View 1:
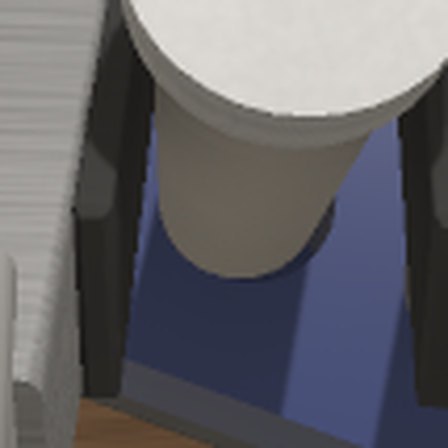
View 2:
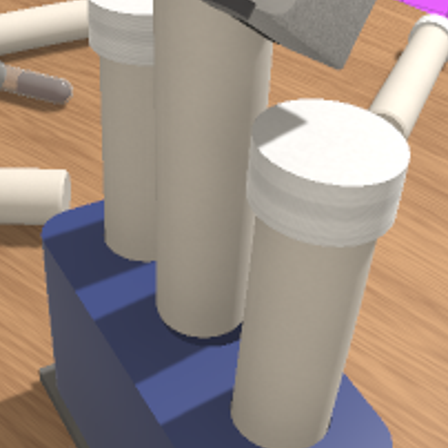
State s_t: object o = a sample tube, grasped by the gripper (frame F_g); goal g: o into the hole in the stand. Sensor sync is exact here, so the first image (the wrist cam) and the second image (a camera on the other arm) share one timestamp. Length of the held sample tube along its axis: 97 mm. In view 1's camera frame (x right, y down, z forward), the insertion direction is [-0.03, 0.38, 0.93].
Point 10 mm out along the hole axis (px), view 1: (255, 178)
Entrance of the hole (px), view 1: (253, 199)
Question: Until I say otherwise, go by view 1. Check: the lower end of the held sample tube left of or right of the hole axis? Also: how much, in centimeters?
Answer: 0.15 cm left
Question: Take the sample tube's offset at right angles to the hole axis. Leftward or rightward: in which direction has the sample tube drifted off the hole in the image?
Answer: Leftward
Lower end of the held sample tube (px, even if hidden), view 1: (239, 197)
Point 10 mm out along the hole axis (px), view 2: (211, 272)
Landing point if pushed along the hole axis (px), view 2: (201, 309)
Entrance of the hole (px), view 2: (207, 312)
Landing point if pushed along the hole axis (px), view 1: (239, 199)
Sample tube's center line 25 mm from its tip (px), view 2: (206, 204)
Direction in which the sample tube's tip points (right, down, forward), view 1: [-0.05, 0.32, 0.95]
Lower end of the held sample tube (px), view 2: (202, 306)
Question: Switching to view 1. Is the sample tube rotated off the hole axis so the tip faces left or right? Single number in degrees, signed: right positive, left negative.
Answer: -1.4
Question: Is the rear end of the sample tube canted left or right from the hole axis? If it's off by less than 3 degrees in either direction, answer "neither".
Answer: neither
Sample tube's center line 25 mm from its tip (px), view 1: (249, 157)
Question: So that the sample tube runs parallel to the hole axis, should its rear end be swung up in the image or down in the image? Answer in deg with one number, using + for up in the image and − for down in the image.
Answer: 3.3
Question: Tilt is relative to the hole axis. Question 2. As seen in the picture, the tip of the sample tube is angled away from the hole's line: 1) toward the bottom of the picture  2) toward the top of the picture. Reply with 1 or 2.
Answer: 2
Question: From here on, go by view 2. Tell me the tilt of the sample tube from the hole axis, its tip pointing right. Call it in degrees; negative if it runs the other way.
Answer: 0.9
